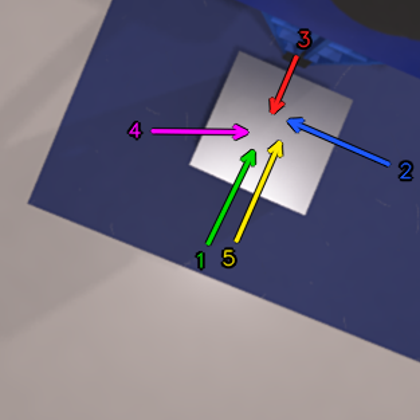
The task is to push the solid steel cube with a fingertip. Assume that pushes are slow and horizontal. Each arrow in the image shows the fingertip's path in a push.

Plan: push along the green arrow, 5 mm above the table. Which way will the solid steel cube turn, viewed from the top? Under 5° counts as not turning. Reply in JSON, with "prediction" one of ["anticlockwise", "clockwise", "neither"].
{"prediction": "neither"}
